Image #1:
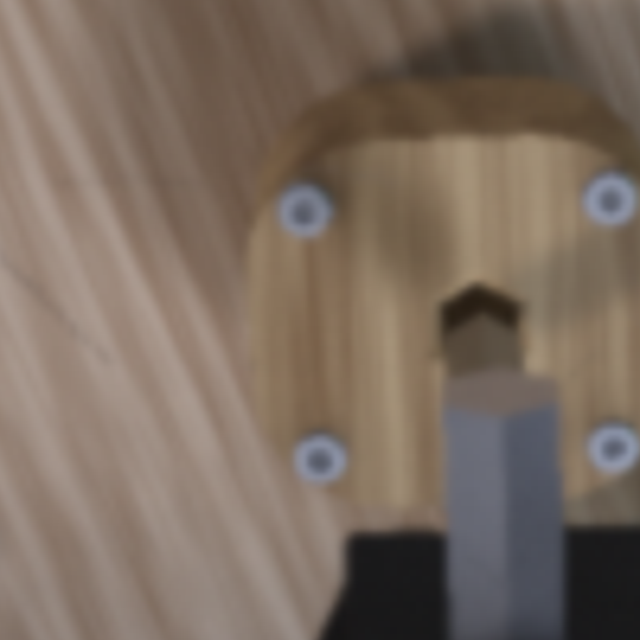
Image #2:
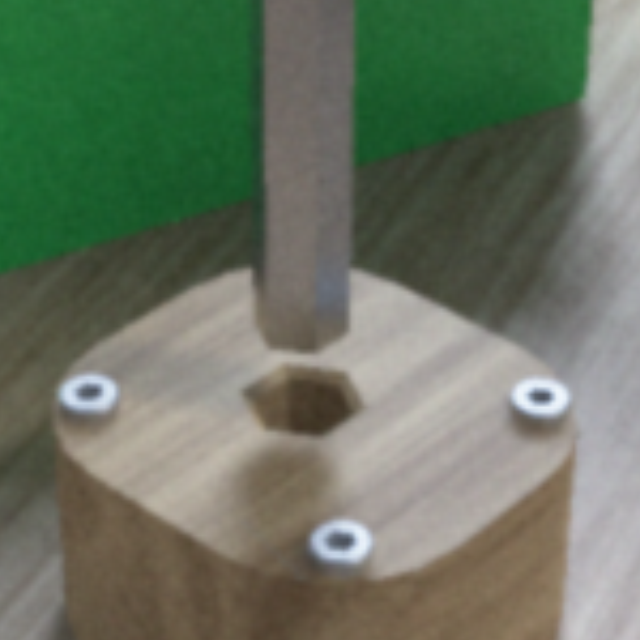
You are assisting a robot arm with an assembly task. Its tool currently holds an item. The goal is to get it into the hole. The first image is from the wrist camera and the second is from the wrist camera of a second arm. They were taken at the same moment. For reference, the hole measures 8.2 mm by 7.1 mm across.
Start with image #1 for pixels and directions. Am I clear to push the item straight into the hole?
Yes. It's lined up and straight, so slide it straight in.
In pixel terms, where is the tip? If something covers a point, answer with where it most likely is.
x=482, y=354
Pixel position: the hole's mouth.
x=479, y=327
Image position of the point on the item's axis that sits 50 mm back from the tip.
x=500, y=621
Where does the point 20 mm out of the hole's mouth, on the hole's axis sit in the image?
x=485, y=416
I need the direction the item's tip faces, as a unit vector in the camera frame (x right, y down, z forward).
[-0.02, -0.46, 0.89]
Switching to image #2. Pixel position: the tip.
x=301, y=331
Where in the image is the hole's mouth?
x=303, y=399
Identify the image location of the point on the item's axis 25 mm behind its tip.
x=301, y=40
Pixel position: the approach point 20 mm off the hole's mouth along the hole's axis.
x=303, y=179
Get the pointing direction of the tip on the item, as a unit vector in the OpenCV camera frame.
[-0.03, 0.84, 0.54]
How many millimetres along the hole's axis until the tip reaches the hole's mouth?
6.4 mm
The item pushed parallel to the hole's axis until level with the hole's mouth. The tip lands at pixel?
x=301, y=399
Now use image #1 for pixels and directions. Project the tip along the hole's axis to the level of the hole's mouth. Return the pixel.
x=480, y=327
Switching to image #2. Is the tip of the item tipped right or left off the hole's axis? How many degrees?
right, 0.1 degrees
